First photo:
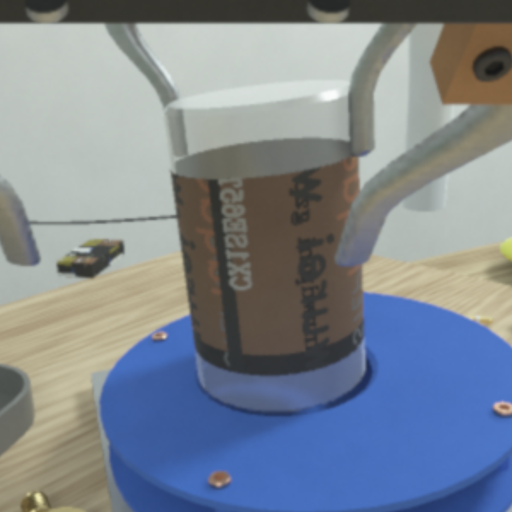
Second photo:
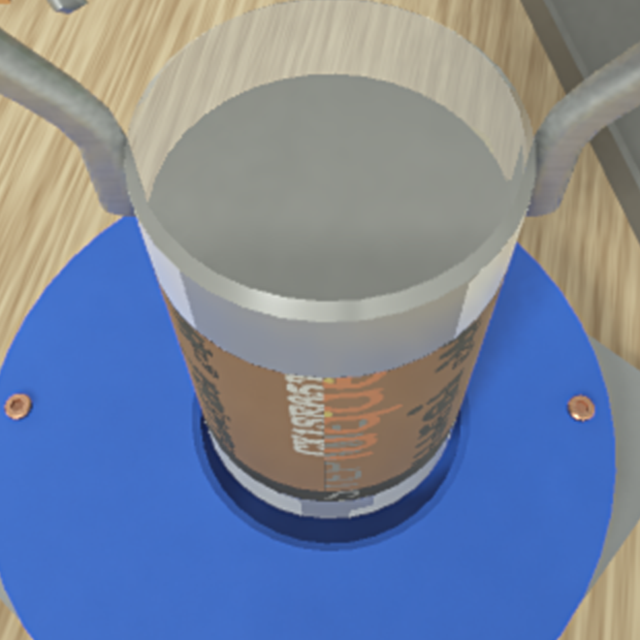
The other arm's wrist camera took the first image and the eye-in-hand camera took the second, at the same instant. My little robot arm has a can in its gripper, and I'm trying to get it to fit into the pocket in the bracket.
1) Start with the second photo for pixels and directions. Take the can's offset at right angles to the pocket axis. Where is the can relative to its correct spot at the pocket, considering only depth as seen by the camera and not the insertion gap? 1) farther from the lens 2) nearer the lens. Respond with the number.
1
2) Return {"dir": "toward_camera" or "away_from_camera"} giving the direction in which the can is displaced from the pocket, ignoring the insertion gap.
{"dir": "away_from_camera"}
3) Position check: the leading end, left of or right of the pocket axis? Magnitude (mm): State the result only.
0.1 mm left
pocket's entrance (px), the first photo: x=284, y=366
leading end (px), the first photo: x=280, y=369
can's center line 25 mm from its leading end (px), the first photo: x=275, y=309
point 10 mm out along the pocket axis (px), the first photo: x=282, y=342
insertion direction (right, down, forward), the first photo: [0.13, 0.92, 0.37]
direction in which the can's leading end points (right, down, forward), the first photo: [0.13, 0.92, 0.37]
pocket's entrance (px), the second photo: x=330, y=407
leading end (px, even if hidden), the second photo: x=330, y=394
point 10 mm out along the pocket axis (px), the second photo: x=330, y=391
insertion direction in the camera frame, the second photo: [0.00, 0.53, 0.85]
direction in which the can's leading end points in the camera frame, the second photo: [0.00, 0.53, 0.85]
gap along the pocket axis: 0.2 mm
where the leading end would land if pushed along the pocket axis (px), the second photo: x=330, y=394
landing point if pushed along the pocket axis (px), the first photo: x=280, y=370
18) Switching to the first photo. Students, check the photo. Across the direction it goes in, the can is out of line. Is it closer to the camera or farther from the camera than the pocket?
Closer
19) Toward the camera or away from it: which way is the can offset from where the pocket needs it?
Toward
